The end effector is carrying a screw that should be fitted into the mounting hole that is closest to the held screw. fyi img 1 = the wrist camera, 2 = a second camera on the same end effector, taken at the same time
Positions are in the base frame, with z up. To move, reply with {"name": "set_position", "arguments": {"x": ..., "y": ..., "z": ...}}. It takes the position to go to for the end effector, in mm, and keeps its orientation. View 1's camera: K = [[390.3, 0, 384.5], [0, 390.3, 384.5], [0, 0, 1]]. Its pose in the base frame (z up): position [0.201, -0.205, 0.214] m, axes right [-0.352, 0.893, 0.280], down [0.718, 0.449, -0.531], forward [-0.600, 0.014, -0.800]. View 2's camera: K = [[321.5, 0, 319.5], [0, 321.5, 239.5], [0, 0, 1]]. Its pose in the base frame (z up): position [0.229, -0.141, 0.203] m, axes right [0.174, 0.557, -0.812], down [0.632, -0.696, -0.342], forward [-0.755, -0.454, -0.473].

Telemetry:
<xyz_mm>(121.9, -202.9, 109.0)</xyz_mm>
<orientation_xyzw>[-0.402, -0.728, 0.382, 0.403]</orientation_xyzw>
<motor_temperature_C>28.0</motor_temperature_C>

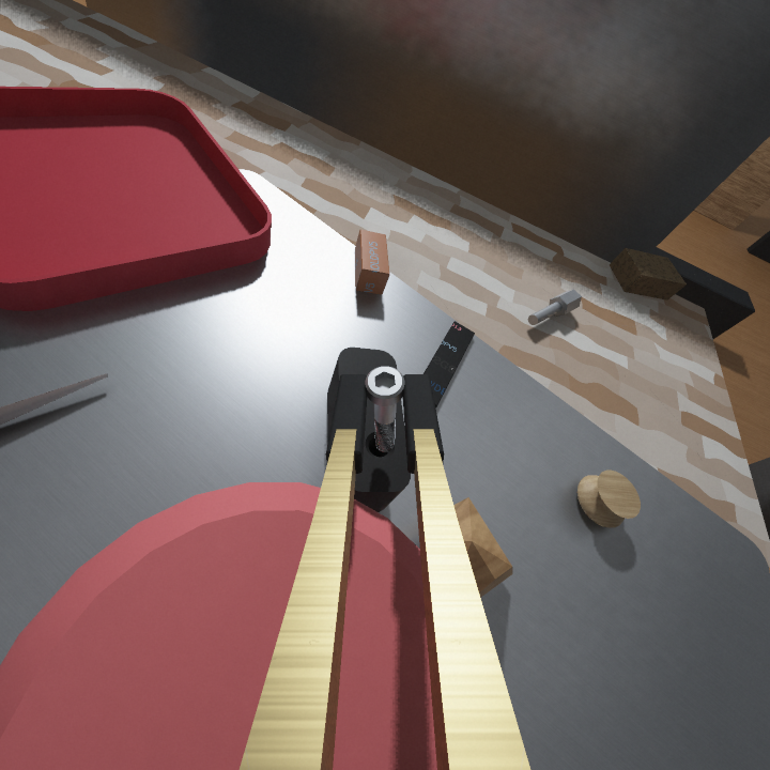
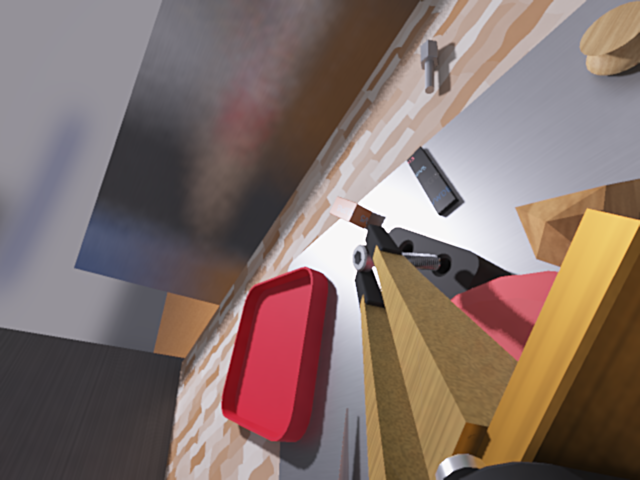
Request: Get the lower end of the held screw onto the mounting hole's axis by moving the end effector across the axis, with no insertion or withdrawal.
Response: {"name": "set_position", "arguments": {"x": 119.0, "y": -203.8, "z": 109.0}}
